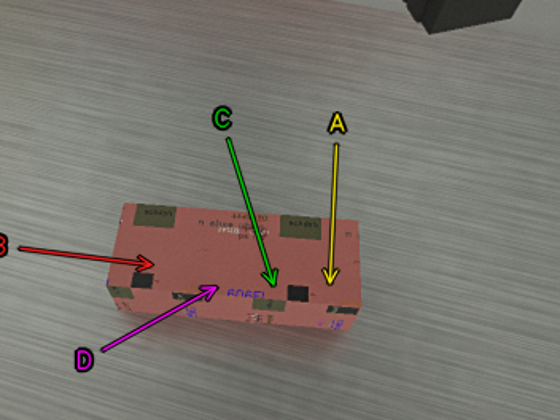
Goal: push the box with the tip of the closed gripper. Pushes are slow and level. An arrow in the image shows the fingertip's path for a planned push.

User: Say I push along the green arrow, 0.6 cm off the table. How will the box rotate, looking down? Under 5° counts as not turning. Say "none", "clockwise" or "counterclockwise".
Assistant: clockwise
